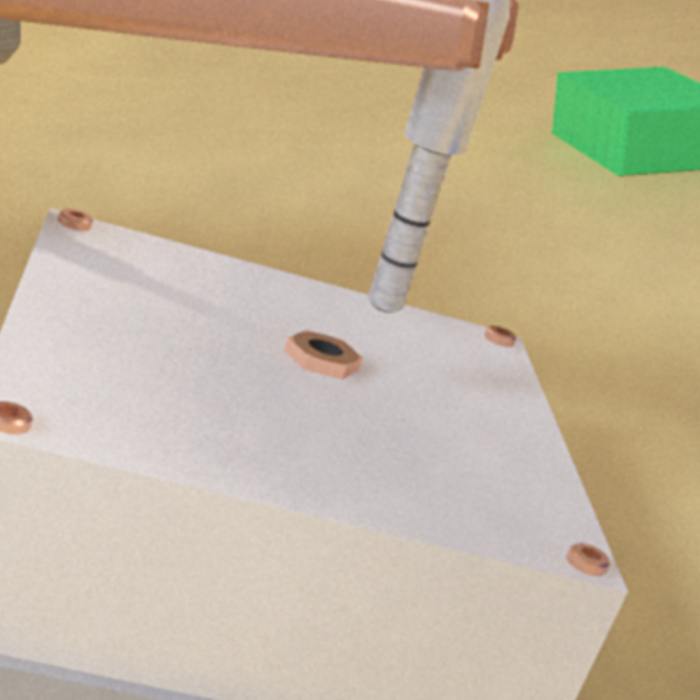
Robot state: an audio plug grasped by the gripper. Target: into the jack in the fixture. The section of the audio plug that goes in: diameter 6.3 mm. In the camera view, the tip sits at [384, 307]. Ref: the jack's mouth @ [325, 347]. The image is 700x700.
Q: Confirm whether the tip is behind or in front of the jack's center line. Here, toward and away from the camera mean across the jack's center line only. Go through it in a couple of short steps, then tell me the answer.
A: Tip at [384, 307], jack at [325, 347]
Gap along the axis ≈ 11.3 mm
Pushed straight in, it lands at [364, 365]
Its miss has a component of 4.4 px toward the viewer
Scale that way ≈ 2.08 px/mm
Offset = 4.4 / 2.08 = 2.1 mm
So: In front
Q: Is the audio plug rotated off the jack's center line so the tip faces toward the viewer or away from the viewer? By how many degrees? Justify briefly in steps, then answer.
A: Tip at [384, 307]
30 mm back along its center line: [435, 141]
If it were straight, that would be at [442, 138]
The difference has a component of 3.5 px toward the viewer
At about 1.37 px/mm, that's 3.5 / 1.37 = 2.6 mm
Its tail end leans asin(2.6 / 30) = 5° that way, so its tip points away from the viewer
So: Away, 5°
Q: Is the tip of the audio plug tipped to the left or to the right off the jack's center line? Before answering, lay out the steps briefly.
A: Tip at [384, 307]
30 mm back along its center line: [435, 141]
If it were straight, that would be at [442, 138]
The difference has a component of 6.0 px to the left
At about 6.21 px/mm, that's 6.0 / 6.21 = 1.0 mm
Its tail end leans asin(1.0 / 30) = 2° that way, so its tip points to the right
So: Right
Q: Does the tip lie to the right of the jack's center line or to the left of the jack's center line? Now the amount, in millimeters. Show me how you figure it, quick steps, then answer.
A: Tip at [384, 307], jack at [325, 347]
Gap along the axis ≈ 11.3 mm
Pushed straight in, it lands at [364, 365]
Its miss has a component of 42.4 px to the right
Scale that way ≈ 5.67 px/mm
Offset = 42.4 / 5.67 = 7.5 mm
So: Right, 7.5 mm
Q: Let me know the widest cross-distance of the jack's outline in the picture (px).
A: 38 px
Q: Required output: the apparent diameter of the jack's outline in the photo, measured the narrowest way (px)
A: 14 px
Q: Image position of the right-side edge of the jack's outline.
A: [343, 353]
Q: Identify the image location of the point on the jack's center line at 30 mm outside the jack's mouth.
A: [378, 186]
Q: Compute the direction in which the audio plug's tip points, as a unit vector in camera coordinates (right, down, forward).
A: [-0.25, 0.79, 0.56]
